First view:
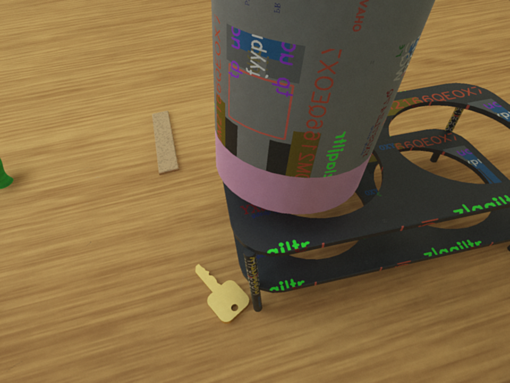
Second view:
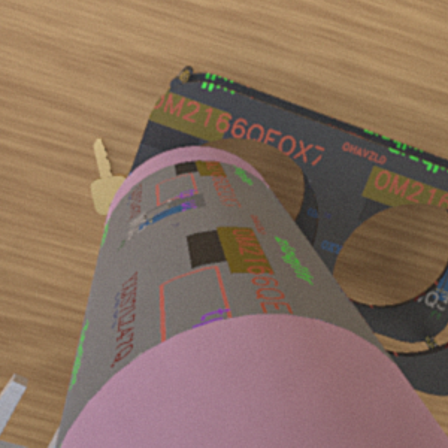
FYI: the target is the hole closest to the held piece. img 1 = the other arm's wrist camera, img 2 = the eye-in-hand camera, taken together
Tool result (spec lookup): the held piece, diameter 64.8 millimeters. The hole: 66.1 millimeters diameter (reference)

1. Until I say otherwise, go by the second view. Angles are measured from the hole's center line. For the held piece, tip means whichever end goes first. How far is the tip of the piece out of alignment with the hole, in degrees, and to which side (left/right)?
9 degrees, left

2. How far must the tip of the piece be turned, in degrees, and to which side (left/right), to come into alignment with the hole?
9 degrees, right
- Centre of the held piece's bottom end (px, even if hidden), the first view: (287, 163)
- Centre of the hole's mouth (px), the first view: (313, 164)
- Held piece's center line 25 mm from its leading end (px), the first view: (295, 115)
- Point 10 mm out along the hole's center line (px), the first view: (314, 148)
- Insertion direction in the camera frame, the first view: [0.06, 0.66, 0.75]
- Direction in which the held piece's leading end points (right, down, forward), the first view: [-0.07, 0.71, 0.70]
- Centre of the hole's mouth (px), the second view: (235, 219)
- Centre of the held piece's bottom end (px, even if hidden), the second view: (193, 228)
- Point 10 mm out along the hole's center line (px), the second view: (235, 230)
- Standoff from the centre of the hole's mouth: 8.9 mm
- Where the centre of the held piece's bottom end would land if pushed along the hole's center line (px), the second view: (195, 219)
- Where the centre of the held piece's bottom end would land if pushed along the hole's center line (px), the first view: (286, 177)

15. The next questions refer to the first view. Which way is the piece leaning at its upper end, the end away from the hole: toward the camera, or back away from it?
Back away from it

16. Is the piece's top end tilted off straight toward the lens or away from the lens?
Away from the lens, 5 degrees.
